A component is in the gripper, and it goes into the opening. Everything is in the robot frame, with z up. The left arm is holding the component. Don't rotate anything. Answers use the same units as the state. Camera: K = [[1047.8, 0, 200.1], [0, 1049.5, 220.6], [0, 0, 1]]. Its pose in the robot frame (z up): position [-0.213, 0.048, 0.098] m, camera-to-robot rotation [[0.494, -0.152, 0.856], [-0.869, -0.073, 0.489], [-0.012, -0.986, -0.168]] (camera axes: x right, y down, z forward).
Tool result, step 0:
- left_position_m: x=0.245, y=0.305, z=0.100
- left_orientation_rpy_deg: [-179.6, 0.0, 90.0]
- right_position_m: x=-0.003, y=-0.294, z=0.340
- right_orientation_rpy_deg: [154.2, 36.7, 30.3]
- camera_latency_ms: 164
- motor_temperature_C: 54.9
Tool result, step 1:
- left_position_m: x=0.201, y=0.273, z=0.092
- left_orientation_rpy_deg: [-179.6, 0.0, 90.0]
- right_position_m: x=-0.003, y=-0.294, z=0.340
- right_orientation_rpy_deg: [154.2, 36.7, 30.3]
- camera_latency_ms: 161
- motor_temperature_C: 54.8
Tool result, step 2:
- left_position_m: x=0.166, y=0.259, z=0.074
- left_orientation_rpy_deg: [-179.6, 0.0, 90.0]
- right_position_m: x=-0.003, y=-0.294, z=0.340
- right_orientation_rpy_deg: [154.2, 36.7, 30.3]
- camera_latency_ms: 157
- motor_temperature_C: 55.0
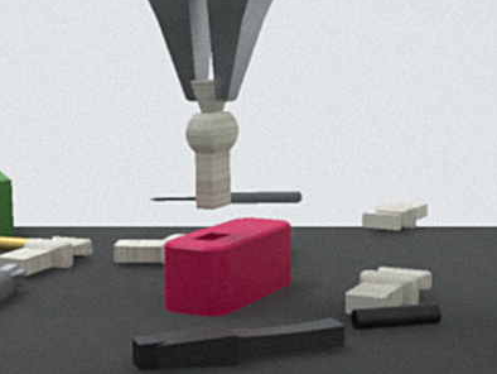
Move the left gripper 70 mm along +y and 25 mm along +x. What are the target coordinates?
x=0.191, y=0.329, z=0.074
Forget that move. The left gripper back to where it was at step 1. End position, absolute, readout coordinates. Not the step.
x=0.201, y=0.273, z=0.092
